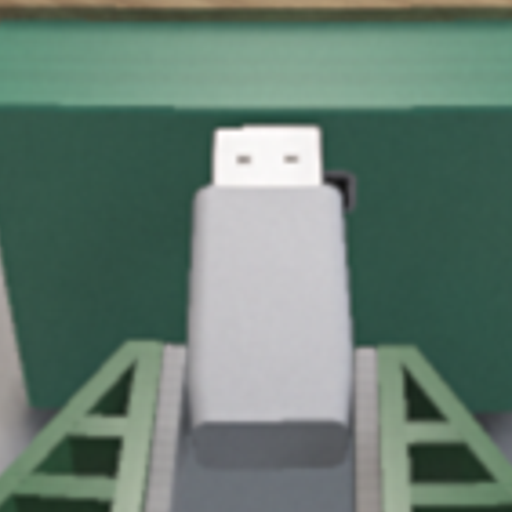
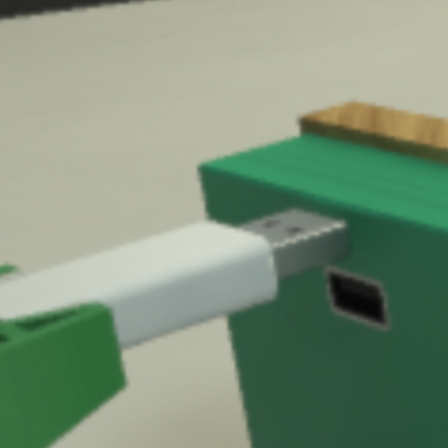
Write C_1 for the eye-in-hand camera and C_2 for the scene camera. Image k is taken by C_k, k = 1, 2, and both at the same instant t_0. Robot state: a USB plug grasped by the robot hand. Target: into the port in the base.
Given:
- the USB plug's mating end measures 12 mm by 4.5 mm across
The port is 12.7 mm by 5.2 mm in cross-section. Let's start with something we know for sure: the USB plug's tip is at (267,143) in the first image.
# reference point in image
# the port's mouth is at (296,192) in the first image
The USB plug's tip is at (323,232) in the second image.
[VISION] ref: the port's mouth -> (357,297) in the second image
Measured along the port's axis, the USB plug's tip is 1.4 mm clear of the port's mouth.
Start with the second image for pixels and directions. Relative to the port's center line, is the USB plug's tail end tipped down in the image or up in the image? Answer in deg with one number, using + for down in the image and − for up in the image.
0
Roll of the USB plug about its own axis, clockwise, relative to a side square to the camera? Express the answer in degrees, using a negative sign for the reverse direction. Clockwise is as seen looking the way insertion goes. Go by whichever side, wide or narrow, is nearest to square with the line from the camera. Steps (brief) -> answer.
Across its leading end, its midline runs from (320,215) to (326,248)
Square to the camera, that would run from (317,215) to (329,248)
So it's rolled about 19° clockwise
Final answer: +19
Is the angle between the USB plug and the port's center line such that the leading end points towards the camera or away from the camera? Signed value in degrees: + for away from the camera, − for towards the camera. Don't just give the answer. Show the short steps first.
If it were straight, the USB plug would be seen about 62° from end-on
It's seen about 60° from end-on
Its tail end leans 62 - 60 = 2° towards the camera, so its leading end points away from the camera
Final answer: +2
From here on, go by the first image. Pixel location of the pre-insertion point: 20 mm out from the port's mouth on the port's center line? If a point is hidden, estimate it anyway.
(293,309)
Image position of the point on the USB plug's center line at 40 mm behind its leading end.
(270,402)
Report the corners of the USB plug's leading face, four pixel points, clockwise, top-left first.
(214,128), (319,127), (319,157), (216,158)
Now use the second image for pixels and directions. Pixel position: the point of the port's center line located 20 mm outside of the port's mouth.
(217,344)
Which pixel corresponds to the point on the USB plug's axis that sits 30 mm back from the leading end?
(110,300)
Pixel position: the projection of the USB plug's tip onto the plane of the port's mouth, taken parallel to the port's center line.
(332,229)
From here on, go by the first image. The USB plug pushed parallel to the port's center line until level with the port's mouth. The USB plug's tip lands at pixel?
(267,136)
